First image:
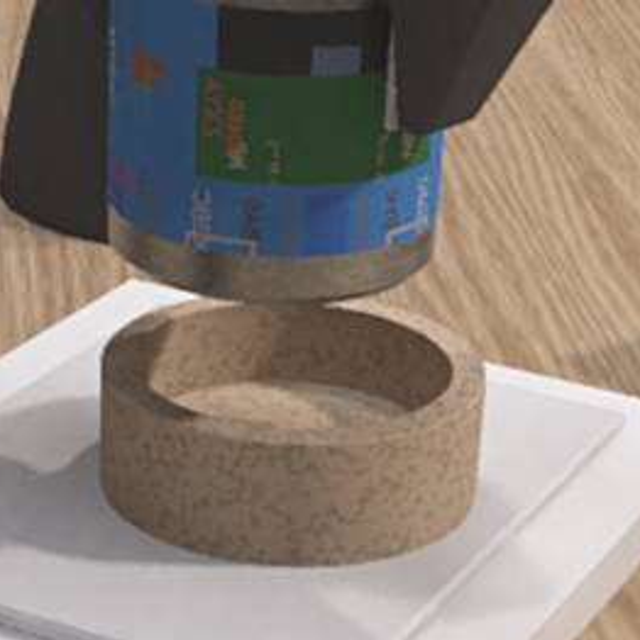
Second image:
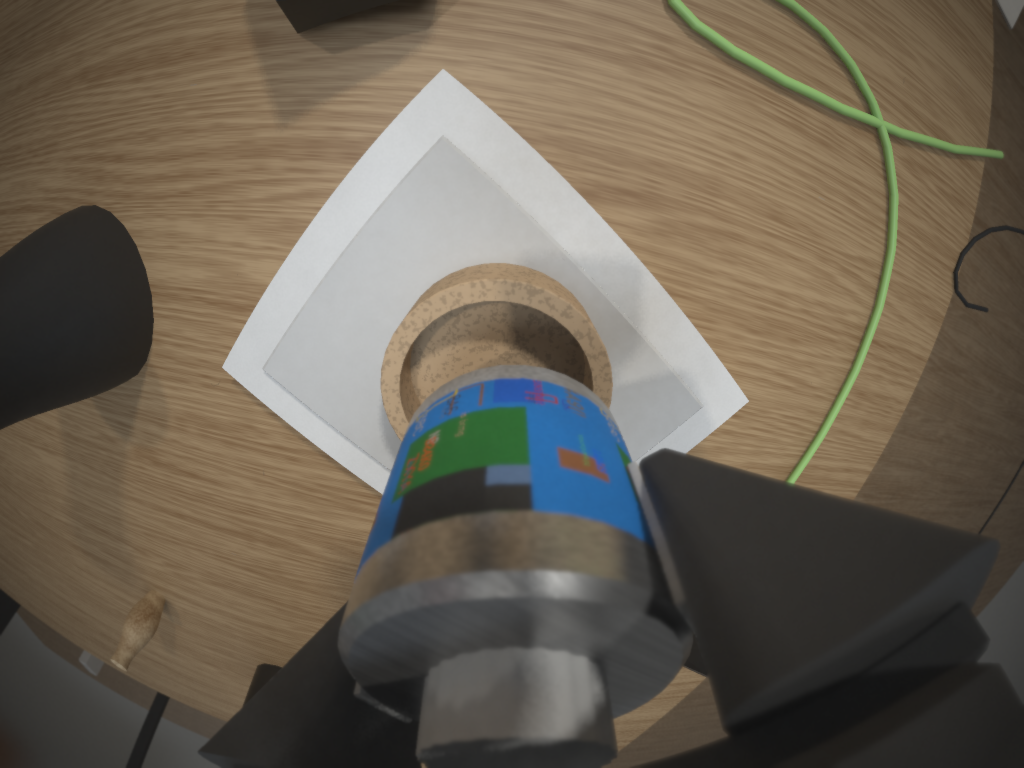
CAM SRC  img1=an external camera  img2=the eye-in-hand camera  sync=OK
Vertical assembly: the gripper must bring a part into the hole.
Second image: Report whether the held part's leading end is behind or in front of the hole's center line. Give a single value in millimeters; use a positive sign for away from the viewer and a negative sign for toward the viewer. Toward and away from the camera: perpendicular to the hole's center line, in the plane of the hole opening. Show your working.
The second image: leading end at (512, 462), hole at (495, 396)
The first image: leading end at (271, 249), hole at (293, 361)
Let g be the gap along the axis, d the offset away from the second image's camera, and s the offset to the right in the second image
s ≈ 4.6 mm
In the second image it looks 15.4 mm out along the axis: 0.47 g + 0.88 d - 0.04 s = 15.4
In the first image it looks 17.6 mm out along the axis: 0.92 g - 0.11 d - 0.37 s = 17.6
Solving: g = 21.7 mm, d = 6.1 mm
Answer: 6.1
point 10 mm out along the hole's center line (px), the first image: (296, 305)
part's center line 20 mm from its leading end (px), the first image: (276, 127)
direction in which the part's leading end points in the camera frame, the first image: [-0.04, 0.86, 0.52]
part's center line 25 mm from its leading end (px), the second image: (513, 538)
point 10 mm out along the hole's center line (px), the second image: (494, 414)
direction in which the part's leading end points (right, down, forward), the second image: [-0.01, -0.46, 0.89]
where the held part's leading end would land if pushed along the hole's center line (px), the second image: (512, 415)
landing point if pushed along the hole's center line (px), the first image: (265, 375)

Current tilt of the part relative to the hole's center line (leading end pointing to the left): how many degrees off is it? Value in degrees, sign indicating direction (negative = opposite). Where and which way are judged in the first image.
0
